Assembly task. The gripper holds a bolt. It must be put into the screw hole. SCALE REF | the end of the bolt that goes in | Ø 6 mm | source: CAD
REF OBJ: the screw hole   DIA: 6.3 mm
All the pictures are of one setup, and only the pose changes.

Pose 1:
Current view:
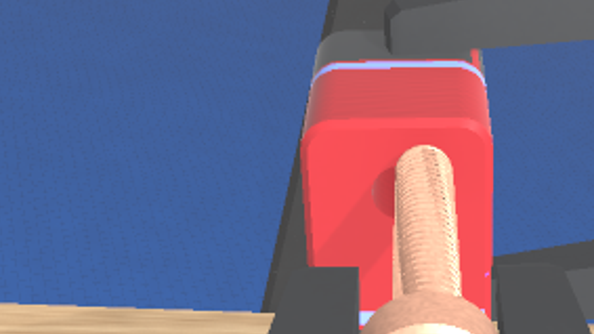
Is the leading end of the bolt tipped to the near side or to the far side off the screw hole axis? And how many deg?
3° to the far side
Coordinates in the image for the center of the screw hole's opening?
[401, 192]
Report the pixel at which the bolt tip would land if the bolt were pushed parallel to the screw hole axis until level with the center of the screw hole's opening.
[423, 160]
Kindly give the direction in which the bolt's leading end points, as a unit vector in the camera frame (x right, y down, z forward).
[-0.01, -0.47, 0.88]

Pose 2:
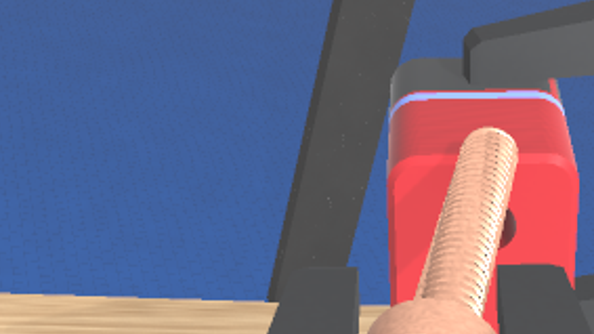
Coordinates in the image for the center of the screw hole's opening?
[486, 226]
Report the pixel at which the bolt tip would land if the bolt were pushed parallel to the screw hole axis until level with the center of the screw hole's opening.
[489, 148]
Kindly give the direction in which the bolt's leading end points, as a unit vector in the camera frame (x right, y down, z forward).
[0.16, -0.53, 0.83]

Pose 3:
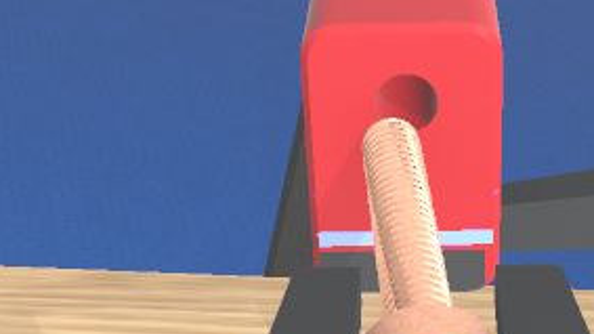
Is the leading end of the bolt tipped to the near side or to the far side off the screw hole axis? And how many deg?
2° to the near side
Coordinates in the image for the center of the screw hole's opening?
[406, 103]
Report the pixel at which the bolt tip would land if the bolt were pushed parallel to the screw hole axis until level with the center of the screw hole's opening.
[390, 139]
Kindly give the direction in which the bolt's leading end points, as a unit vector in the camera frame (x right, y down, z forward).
[-0.10, -0.56, 0.82]

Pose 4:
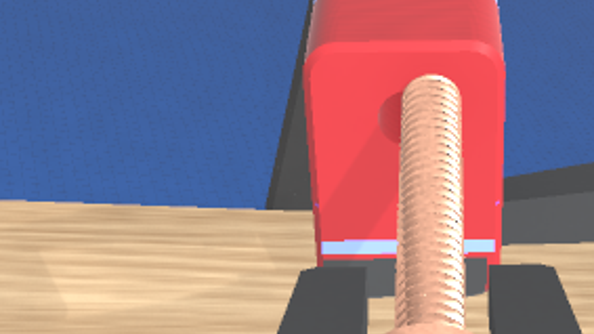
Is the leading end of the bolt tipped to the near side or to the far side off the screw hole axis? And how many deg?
8° to the near side
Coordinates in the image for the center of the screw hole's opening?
[409, 118]
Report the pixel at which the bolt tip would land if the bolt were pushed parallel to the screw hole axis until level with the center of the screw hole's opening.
[431, 94]
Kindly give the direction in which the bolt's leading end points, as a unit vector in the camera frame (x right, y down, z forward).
[0.01, -0.70, 0.72]

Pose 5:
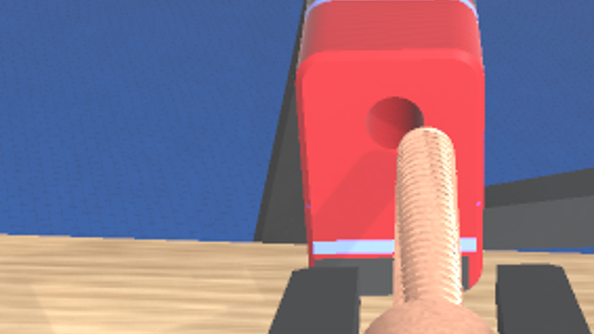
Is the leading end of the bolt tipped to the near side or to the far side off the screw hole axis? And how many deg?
2° to the far side
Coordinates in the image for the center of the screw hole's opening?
[395, 123]
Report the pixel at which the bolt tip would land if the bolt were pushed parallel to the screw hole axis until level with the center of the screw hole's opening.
[424, 114]
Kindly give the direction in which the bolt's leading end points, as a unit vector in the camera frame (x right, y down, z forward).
[-0.01, -0.53, 0.85]

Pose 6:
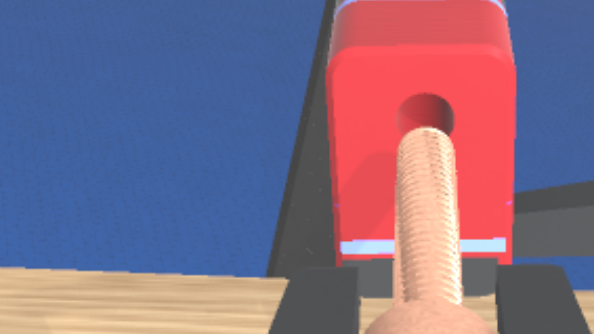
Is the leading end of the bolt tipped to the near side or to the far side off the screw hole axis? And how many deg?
0°
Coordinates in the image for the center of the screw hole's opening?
[425, 120]
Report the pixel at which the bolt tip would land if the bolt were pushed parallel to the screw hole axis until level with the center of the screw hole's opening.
[425, 120]
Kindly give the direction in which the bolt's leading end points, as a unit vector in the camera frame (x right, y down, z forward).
[-0.01, -0.53, 0.85]

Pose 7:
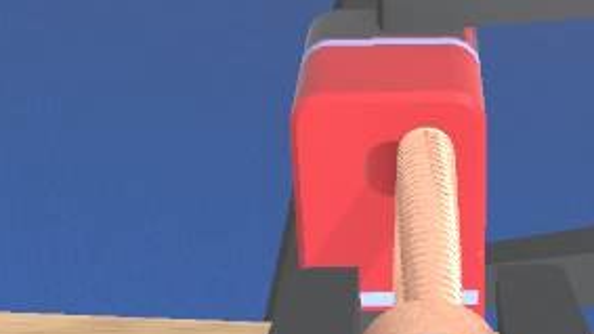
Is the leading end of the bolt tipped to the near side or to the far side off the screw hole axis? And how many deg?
2° to the near side
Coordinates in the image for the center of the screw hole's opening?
[393, 169]
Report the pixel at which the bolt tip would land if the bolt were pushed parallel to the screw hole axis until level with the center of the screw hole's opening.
[425, 148]
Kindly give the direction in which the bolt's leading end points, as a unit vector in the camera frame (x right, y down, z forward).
[-0.01, -0.53, 0.85]

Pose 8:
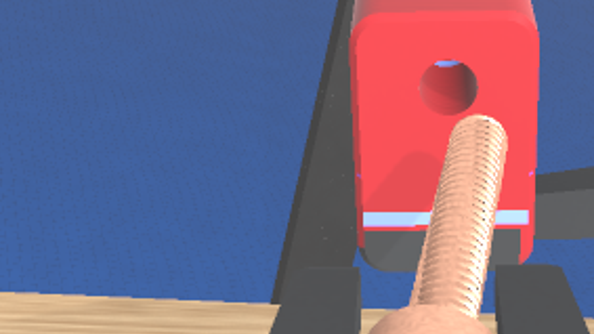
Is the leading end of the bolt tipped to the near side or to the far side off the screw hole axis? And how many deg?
4° to the near side
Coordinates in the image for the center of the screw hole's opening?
[448, 88]
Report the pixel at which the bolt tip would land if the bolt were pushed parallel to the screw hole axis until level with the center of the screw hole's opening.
[475, 102]
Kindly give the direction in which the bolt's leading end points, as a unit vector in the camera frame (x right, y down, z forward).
[0.13, -0.57, 0.81]
